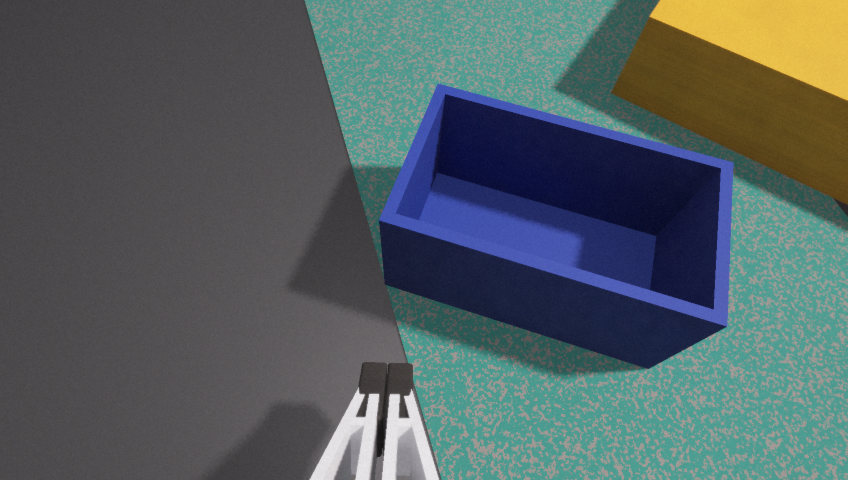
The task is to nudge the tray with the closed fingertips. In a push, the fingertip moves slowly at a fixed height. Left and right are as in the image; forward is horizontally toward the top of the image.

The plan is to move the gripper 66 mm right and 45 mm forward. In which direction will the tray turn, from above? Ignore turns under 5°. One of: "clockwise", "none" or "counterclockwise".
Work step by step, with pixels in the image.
The push goes from (387, 380) to (591, 244).
In the image, it goes mostly right.
The center of mass is at (541, 234). Projected to the push's height, it's at (555, 207).
The push's line passes below the center of mass.
Pushing right, below the center of mass, turns it counterclockwise.
Answer: counterclockwise

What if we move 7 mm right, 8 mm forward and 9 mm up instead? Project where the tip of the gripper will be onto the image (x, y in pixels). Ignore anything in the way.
(413, 343)

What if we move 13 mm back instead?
(387, 427)

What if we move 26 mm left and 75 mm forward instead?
(320, 163)

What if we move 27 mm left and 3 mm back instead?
(291, 391)

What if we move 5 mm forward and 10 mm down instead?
(389, 370)

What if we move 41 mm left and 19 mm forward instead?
(251, 314)
